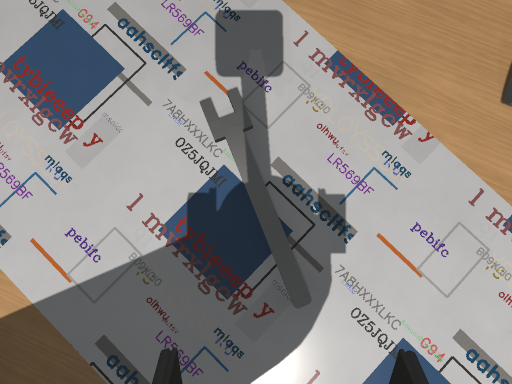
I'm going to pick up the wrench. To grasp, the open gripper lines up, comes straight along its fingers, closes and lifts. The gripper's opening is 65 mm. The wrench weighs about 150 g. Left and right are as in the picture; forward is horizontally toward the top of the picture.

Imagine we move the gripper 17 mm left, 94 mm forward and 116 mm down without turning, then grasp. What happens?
The fingers miss it, and close on air.

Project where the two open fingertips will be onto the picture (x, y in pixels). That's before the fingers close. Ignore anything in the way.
(196, 154) and (293, 155)

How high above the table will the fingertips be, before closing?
23 mm
